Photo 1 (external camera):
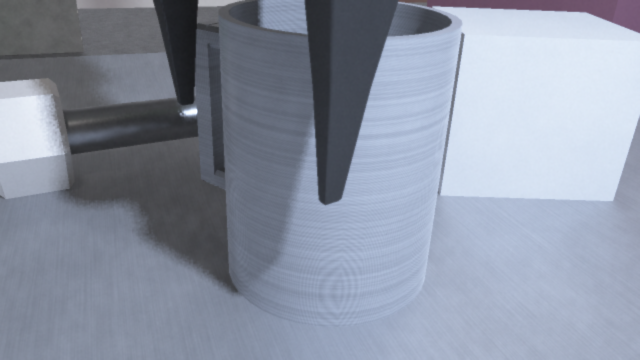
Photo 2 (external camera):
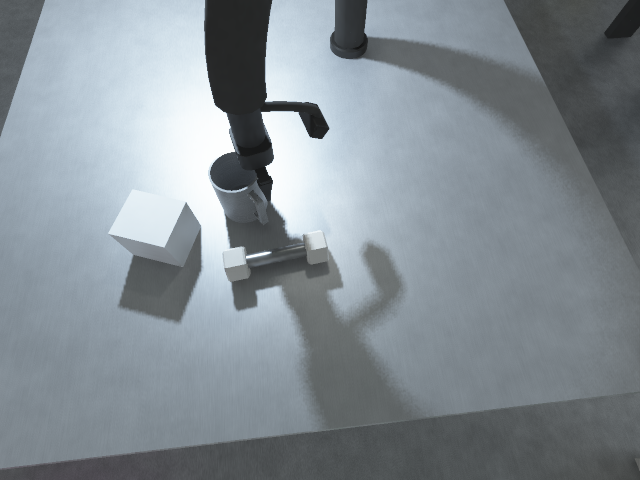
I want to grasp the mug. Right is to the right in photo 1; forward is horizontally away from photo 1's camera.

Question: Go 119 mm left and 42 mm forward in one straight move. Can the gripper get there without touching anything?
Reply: Yes.
